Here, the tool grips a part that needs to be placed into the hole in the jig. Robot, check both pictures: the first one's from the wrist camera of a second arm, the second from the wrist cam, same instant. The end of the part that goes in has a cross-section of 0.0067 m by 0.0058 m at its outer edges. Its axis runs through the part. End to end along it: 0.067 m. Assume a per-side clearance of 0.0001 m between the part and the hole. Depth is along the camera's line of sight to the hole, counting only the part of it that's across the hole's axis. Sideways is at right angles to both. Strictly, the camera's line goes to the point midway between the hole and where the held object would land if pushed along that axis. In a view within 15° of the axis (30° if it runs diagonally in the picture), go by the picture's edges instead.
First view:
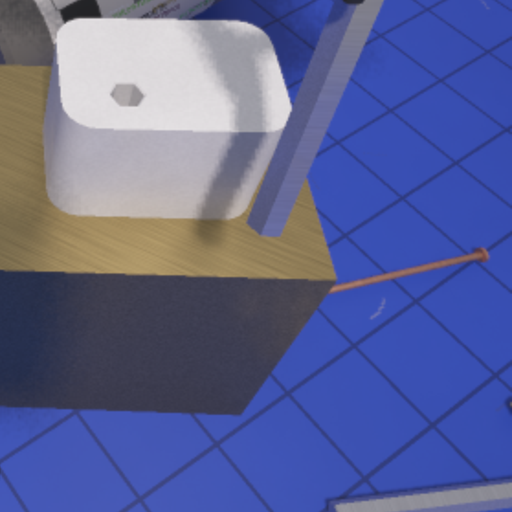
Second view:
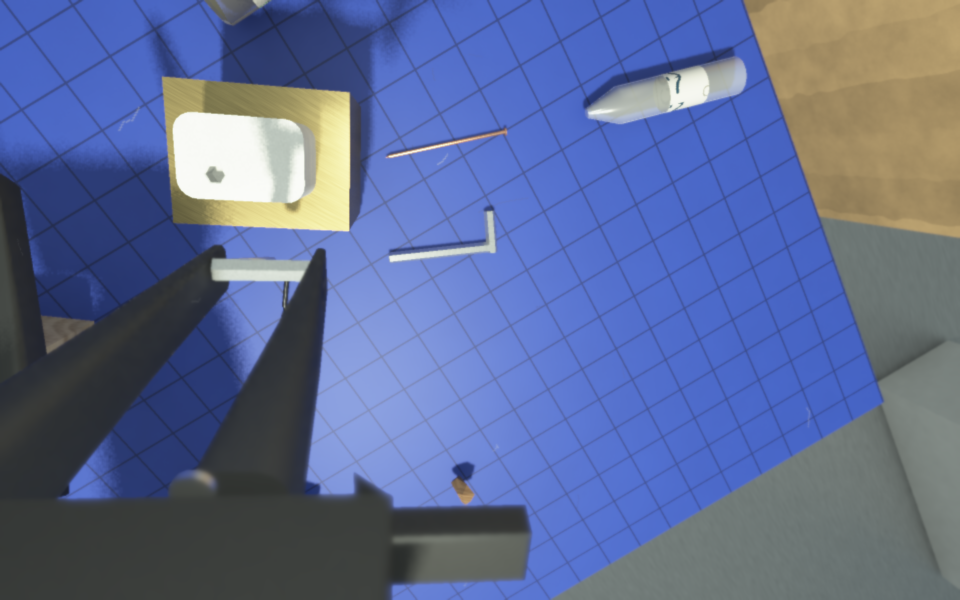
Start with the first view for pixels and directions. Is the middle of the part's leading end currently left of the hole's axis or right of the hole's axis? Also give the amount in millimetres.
right, 31.3 mm

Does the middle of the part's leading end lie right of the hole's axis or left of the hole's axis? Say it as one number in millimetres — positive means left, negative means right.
-31.3
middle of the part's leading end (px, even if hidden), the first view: (264, 225)

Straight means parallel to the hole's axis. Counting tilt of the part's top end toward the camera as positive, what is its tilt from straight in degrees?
-10°
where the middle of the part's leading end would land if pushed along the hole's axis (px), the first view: (258, 236)
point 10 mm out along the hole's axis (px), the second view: (205, 175)
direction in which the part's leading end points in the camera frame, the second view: [-0.19, -0.09, 0.98]
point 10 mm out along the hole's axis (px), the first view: (135, 60)

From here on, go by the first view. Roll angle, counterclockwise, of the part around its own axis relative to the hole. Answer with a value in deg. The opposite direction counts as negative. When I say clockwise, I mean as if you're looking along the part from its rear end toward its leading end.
+1
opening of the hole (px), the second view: (214, 174)
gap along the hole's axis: 3.7 mm

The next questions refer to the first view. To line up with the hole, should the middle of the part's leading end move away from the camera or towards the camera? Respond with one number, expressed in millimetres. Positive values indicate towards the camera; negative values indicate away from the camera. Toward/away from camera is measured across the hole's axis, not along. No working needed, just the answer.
-21.9
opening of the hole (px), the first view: (127, 93)
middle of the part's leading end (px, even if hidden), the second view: (270, 264)
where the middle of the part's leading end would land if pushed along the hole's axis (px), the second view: (272, 262)
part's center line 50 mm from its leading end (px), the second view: (239, 268)
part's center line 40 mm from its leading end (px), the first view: (341, 40)

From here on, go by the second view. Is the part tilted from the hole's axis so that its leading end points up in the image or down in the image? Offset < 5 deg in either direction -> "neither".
down
